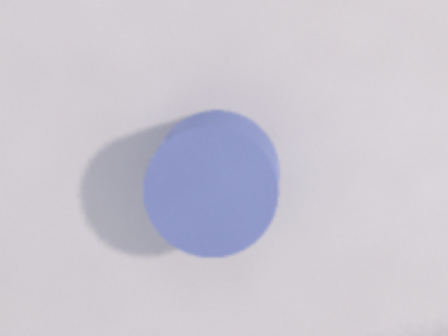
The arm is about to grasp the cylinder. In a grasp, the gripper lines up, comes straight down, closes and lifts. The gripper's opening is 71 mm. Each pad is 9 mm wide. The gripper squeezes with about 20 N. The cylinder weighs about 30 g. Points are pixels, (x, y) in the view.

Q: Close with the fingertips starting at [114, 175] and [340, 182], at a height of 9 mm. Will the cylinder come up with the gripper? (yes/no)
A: yes
